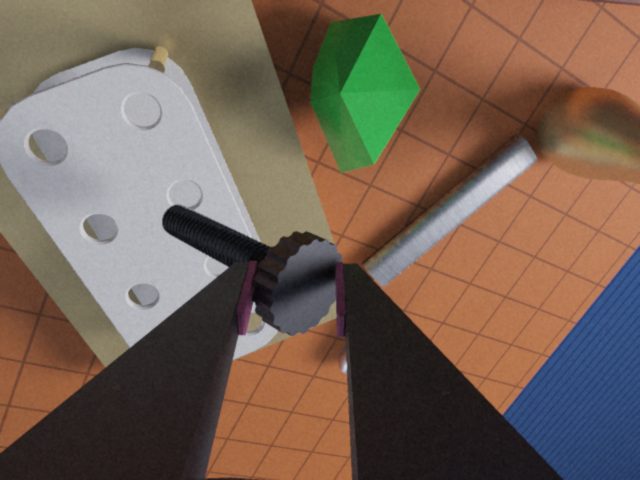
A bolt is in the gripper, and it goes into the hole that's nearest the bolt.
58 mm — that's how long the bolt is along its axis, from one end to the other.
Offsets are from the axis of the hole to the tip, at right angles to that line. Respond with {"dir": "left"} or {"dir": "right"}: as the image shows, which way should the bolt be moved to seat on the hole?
{"dir": "right"}
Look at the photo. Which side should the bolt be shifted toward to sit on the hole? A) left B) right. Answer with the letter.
B
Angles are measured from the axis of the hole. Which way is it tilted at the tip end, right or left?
left
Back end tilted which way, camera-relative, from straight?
Toward the camera.
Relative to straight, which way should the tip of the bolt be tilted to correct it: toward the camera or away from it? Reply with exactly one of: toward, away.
toward
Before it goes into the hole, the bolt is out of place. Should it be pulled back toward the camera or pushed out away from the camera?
Pushed out
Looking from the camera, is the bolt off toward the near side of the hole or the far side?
Near side
